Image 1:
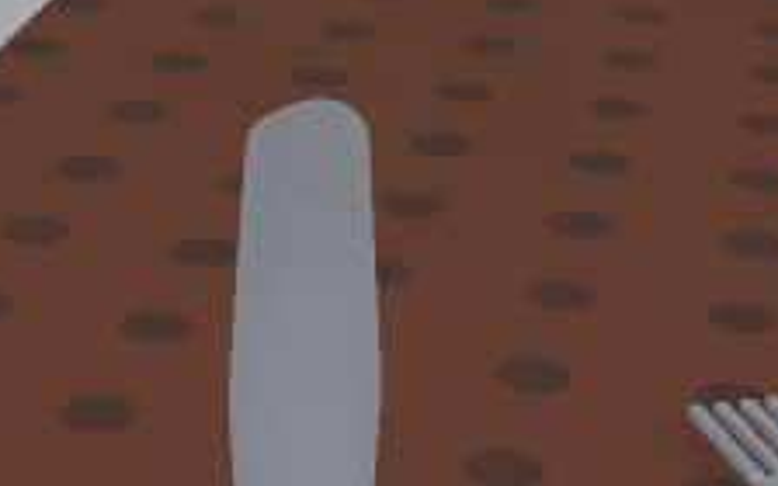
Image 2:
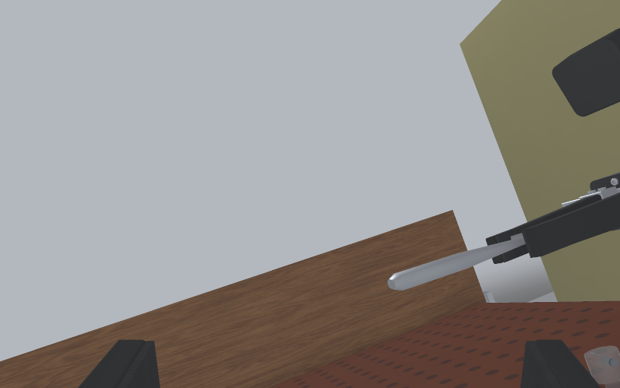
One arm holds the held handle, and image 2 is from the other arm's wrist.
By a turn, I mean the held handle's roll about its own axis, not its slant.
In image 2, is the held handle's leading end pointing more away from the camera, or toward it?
Toward
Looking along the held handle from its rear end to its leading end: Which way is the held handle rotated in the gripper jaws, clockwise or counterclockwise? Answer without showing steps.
Counterclockwise
